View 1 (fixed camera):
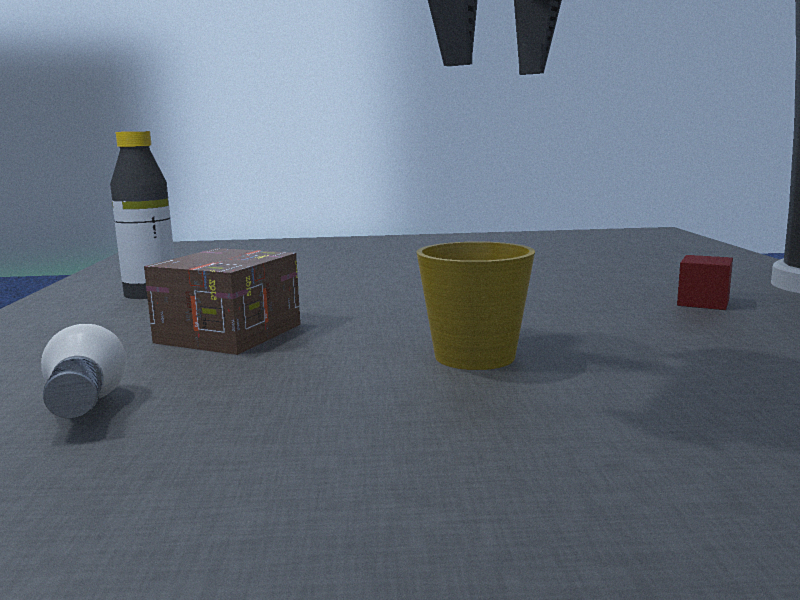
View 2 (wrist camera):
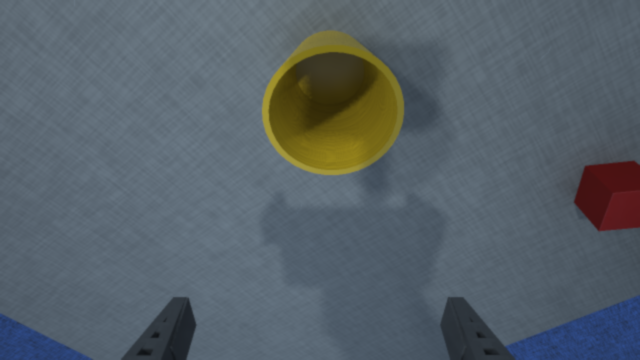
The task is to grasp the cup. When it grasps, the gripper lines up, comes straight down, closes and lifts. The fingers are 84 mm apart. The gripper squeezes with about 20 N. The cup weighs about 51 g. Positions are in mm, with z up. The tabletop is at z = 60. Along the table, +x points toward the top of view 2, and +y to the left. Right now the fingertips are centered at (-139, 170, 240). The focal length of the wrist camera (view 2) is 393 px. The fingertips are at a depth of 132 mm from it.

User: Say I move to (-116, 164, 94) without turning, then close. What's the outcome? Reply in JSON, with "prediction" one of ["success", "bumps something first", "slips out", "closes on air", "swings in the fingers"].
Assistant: {"prediction": "success"}

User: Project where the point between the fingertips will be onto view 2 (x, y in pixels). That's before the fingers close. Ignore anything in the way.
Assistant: (327, 83)

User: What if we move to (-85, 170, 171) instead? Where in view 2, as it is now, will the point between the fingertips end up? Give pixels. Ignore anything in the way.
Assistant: (318, 79)

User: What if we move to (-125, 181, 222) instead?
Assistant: (287, 241)

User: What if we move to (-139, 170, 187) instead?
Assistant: (318, 209)

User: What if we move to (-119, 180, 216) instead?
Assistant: (290, 217)

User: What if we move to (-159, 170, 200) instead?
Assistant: (318, 263)
